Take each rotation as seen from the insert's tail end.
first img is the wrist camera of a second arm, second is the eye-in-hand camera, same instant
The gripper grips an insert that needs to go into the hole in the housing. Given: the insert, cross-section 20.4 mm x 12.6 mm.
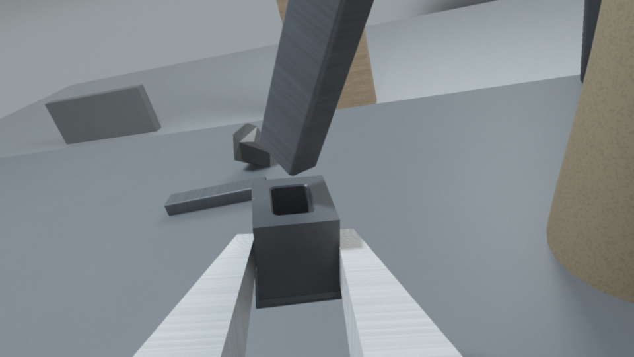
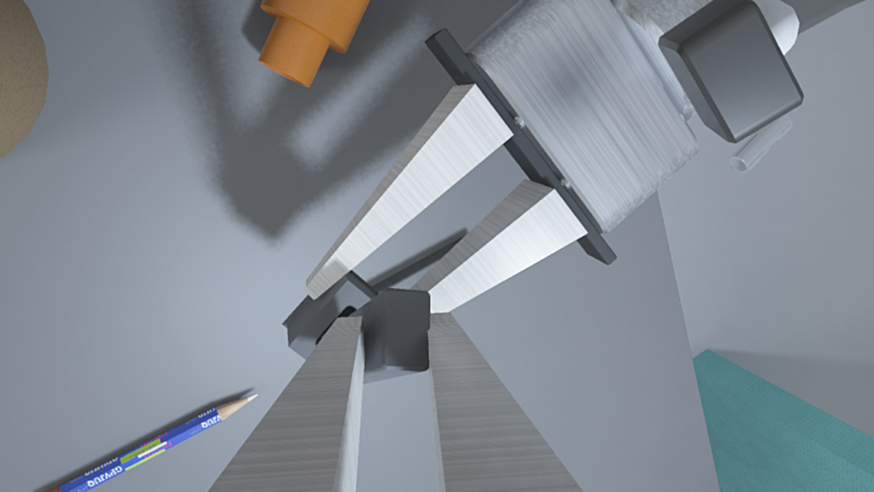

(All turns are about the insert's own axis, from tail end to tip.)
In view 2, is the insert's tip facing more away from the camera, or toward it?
Away

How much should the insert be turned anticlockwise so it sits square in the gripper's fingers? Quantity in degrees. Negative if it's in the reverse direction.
+4.0

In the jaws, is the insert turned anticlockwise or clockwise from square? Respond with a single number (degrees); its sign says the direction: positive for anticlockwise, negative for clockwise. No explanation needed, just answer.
-4.0
